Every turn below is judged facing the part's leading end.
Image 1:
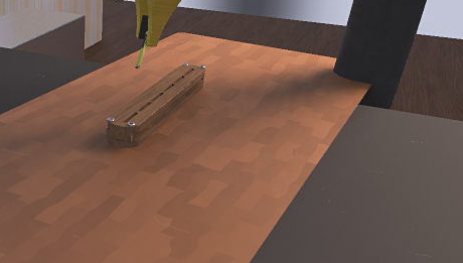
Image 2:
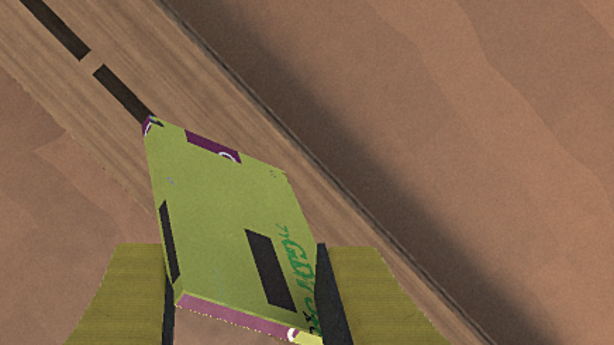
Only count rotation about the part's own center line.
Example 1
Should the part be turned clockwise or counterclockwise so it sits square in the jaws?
Clockwise
